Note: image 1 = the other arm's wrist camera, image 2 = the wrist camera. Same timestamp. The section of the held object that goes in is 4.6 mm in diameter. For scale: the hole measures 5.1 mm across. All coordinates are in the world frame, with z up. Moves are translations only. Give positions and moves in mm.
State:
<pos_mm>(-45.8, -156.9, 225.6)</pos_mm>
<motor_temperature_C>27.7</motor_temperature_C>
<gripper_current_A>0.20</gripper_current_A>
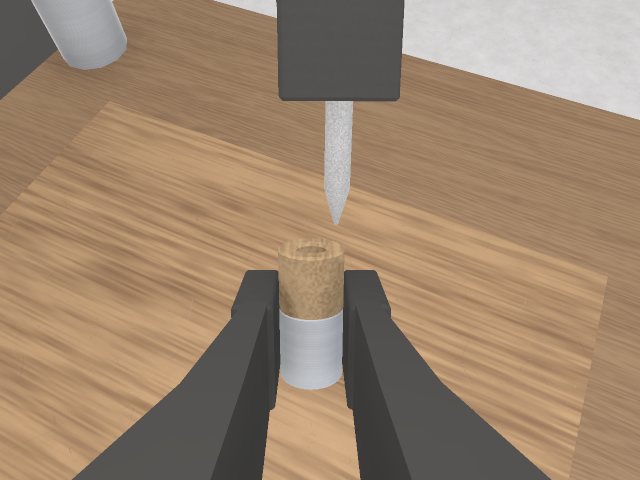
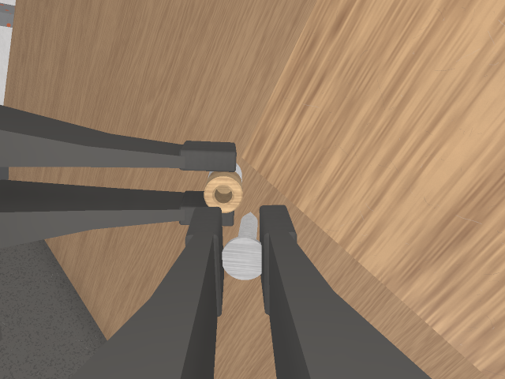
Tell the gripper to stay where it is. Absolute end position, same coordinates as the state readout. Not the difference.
(-45.8, -156.9, 225.6)
